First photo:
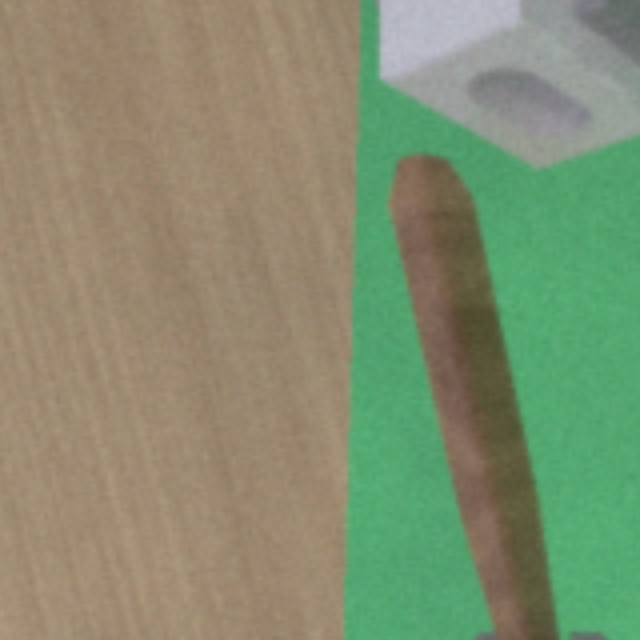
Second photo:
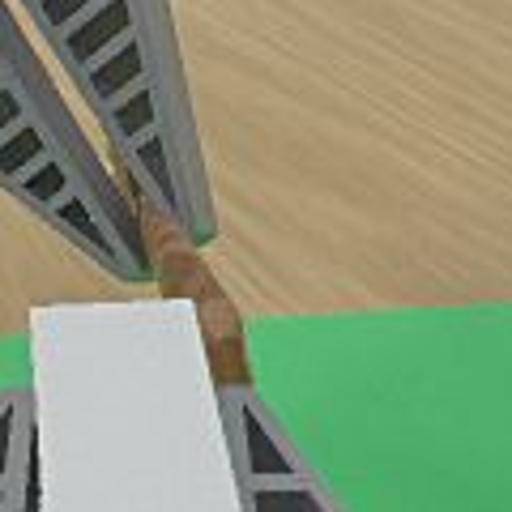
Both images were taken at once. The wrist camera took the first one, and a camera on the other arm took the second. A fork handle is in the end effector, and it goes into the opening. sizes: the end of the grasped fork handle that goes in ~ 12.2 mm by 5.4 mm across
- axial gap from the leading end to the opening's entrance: 1.9 mm
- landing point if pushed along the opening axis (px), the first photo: (423, 142)
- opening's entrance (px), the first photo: (530, 104)
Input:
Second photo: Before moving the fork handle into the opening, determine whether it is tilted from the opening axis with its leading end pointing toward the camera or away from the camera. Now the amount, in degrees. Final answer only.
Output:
16° toward
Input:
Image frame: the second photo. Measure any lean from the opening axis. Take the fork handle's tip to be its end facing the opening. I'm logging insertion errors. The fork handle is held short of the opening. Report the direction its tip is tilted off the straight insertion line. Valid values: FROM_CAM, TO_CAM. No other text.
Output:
TO_CAM
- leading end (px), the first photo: (423, 161)
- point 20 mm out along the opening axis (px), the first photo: (531, 313)
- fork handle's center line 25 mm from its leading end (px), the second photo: (192, 297)
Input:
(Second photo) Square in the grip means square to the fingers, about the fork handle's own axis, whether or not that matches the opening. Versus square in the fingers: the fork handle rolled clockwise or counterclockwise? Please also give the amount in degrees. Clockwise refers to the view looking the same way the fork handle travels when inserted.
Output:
26° counterclockwise
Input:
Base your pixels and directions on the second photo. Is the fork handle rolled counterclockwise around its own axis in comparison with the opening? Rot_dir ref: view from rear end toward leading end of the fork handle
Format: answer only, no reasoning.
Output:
no
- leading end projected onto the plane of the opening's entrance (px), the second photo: (234, 377)
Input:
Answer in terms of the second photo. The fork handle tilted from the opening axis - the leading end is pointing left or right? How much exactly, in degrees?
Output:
5° right
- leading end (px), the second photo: (231, 366)
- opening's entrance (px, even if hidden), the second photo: (111, 390)
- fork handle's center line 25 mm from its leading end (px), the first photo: (478, 407)
